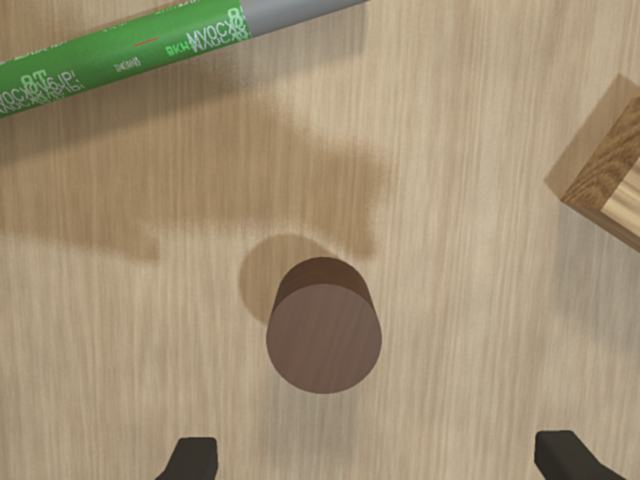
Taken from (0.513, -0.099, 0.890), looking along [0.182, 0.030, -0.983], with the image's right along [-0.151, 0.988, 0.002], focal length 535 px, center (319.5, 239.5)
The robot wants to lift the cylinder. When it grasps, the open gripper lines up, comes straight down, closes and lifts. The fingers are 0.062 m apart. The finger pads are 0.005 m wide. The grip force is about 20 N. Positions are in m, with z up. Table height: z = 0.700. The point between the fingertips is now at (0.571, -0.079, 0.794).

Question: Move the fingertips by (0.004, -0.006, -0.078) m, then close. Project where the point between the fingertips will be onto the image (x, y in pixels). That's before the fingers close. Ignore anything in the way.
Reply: (331, 327)

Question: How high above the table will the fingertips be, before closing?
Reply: 0.016 m

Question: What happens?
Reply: It's held firmly, and lifts cleanly.
